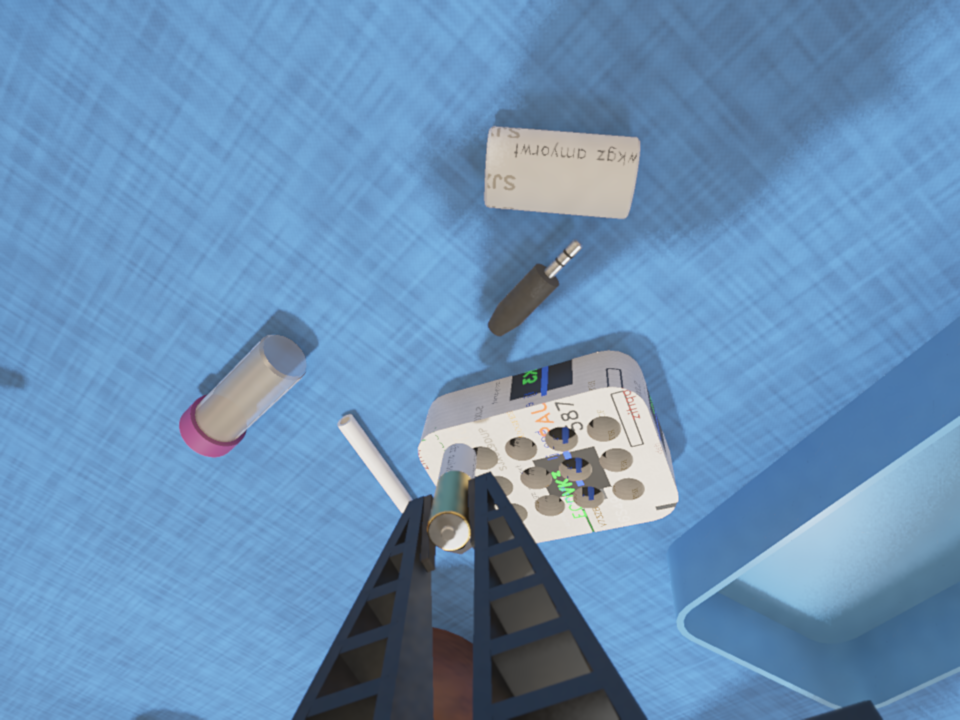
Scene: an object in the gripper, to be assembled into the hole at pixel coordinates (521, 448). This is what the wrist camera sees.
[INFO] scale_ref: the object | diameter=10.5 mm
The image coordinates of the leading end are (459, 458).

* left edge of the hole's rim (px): (504, 446)
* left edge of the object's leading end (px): (443, 456)
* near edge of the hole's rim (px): (523, 436)
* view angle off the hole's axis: 43°
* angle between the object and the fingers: 10°
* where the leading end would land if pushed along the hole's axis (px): (465, 426)
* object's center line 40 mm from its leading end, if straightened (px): (438, 566)
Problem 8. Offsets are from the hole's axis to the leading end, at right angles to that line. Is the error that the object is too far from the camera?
No
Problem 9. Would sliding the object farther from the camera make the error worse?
No
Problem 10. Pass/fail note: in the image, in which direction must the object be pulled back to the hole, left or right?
Right
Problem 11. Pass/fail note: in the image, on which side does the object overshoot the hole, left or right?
Left
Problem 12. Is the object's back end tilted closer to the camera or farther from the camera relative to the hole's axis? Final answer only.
closer
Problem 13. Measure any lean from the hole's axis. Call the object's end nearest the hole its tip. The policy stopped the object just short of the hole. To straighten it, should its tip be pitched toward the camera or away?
Its tip should be pitched toward the camera.
